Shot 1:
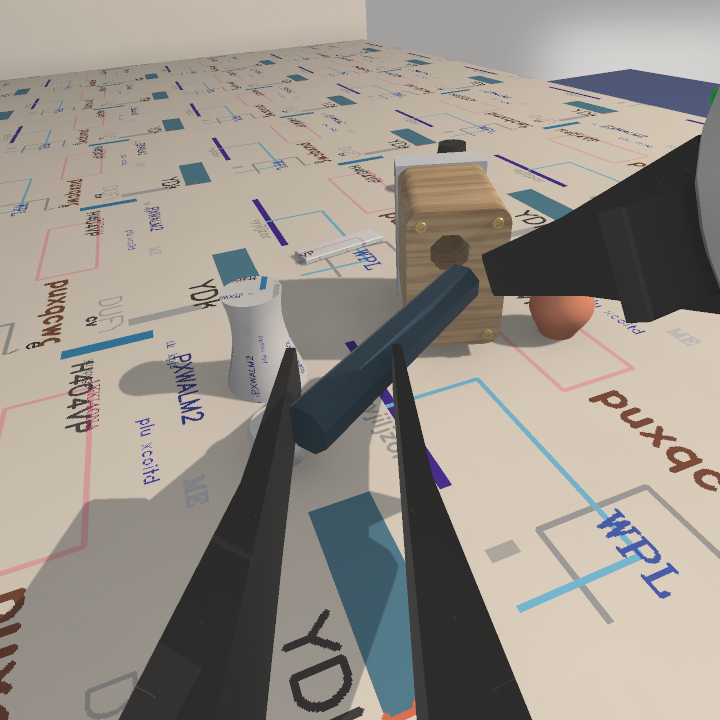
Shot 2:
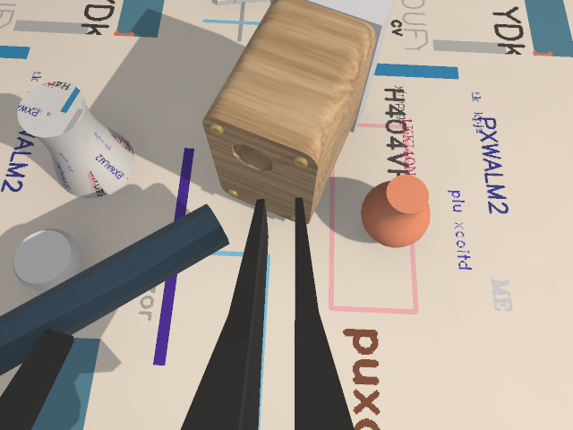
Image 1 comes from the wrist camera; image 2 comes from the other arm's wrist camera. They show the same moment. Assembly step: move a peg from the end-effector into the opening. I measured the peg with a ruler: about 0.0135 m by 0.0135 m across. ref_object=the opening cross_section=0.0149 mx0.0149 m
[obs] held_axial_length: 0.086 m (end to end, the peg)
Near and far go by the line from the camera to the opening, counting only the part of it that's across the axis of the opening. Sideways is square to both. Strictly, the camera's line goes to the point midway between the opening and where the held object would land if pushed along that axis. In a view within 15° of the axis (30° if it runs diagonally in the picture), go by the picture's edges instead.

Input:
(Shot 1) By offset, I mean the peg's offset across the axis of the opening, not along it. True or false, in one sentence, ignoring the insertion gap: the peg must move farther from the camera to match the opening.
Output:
True, it must move farther from the camera.
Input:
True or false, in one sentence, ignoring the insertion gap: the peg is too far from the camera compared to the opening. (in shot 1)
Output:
False, it is not too far from the camera.
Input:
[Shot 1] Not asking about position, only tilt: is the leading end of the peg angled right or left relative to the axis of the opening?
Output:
Right
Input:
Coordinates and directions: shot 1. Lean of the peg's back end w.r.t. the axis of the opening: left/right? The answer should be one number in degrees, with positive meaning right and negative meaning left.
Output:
-32
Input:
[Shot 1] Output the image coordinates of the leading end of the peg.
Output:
[460, 283]
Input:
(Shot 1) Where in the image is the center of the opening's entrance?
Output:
[449, 253]
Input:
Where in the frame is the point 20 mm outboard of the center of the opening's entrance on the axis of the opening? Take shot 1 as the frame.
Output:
[457, 277]
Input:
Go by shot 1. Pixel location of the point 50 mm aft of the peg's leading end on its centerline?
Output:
[383, 355]
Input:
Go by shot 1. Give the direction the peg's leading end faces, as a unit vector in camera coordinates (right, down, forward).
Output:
[0.56, -0.51, 0.65]
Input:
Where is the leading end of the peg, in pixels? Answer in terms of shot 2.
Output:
[218, 223]
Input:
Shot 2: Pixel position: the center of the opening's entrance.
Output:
[252, 158]
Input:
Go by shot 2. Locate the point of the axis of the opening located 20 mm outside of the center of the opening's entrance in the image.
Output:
[226, 208]
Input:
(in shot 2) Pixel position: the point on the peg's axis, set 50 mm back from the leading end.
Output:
[66, 308]
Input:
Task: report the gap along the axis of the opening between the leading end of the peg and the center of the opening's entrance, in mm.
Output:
26 mm
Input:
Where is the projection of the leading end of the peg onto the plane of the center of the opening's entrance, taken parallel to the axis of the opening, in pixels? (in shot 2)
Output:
[252, 157]
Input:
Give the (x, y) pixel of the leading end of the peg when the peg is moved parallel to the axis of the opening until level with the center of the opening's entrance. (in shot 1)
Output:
[450, 251]
